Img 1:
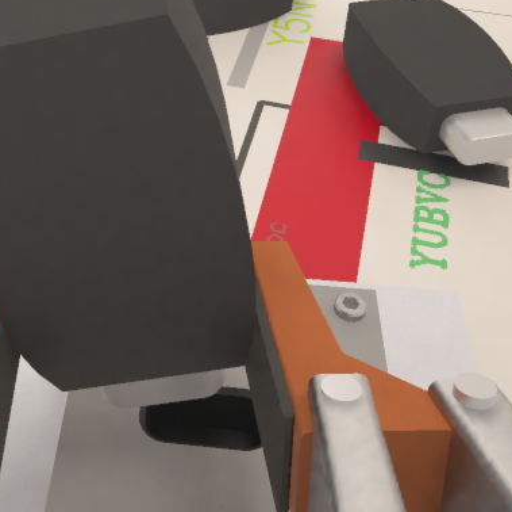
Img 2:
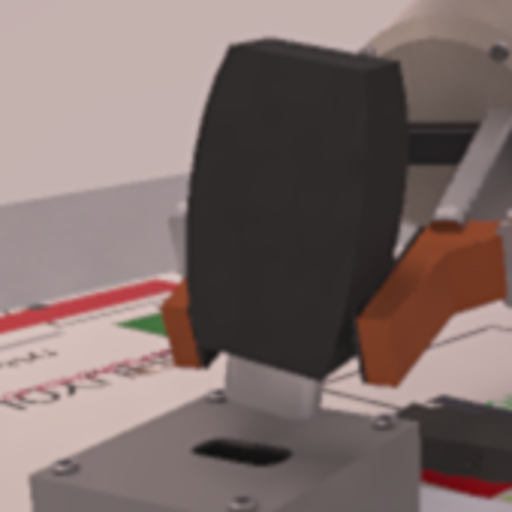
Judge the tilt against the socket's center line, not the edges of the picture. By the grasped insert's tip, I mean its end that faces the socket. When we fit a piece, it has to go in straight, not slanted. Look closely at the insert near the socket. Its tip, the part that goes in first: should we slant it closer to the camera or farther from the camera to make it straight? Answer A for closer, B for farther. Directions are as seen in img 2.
A
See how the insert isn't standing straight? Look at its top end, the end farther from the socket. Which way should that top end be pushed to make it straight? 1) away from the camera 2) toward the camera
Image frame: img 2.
1
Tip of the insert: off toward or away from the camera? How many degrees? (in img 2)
Away, 7°
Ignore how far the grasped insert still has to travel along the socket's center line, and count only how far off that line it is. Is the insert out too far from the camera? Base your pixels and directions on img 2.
No
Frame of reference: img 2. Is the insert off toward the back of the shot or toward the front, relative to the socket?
Toward the front
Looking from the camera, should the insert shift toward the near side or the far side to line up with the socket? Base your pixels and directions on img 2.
Far side
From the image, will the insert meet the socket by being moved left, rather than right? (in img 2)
Yes
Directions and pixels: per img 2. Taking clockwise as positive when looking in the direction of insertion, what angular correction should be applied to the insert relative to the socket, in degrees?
8°
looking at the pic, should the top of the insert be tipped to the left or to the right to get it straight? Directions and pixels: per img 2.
left
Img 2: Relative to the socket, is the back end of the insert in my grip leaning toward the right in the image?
Yes
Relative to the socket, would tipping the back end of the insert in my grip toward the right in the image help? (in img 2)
No
